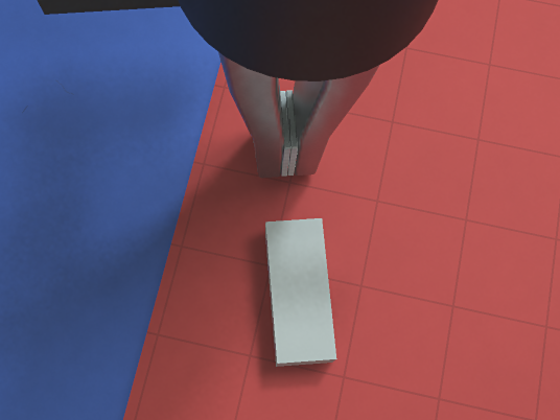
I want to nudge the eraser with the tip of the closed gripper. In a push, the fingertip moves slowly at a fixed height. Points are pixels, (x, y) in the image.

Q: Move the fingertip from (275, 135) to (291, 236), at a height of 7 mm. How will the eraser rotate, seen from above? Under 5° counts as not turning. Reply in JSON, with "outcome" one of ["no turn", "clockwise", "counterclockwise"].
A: {"outcome": "no turn"}
